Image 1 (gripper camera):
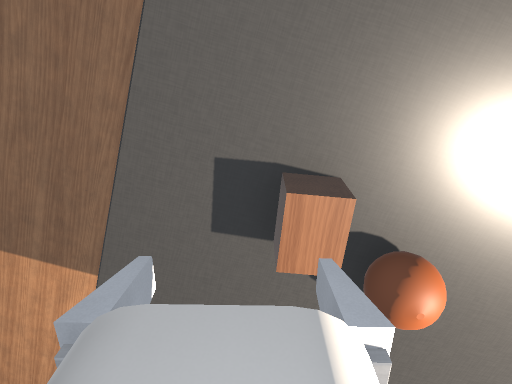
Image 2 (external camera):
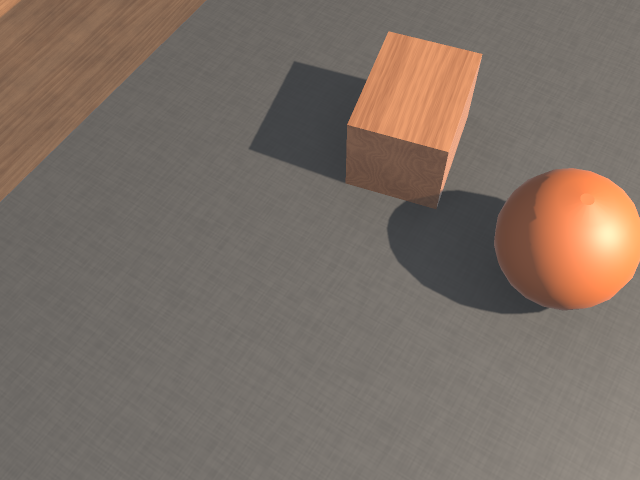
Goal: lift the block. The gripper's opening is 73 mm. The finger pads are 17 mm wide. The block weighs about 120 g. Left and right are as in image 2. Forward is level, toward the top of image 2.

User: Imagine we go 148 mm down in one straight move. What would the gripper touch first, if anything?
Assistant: The block
